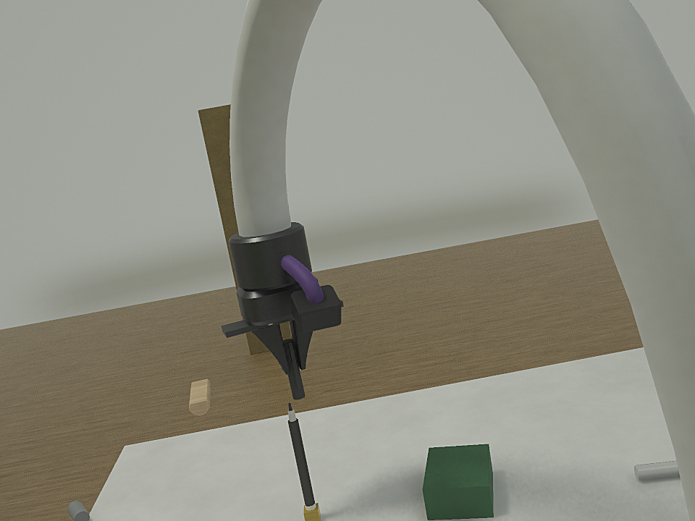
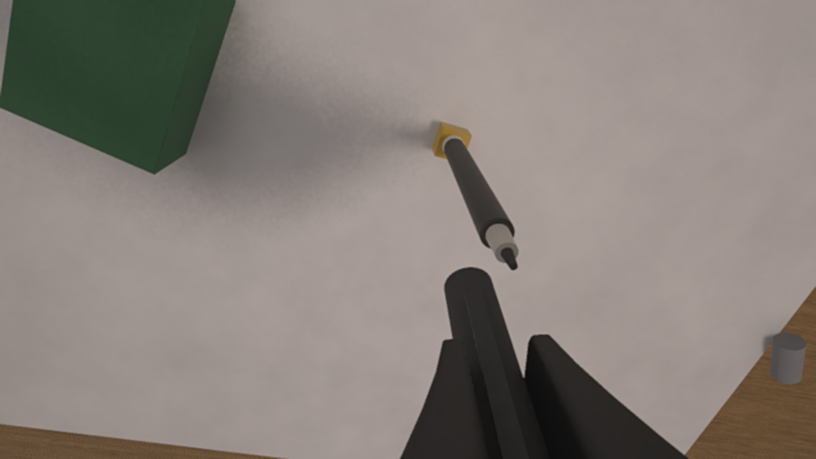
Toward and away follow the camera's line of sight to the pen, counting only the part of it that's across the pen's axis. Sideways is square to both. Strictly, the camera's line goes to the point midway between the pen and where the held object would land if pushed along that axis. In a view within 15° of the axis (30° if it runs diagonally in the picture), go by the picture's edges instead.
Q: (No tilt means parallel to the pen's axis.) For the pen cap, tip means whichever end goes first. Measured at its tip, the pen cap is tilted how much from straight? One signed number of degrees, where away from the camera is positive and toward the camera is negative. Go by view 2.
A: -5.6°

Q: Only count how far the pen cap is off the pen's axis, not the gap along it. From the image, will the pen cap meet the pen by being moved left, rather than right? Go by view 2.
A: No

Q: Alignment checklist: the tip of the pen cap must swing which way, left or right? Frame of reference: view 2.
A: left

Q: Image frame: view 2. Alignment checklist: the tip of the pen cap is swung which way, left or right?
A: right
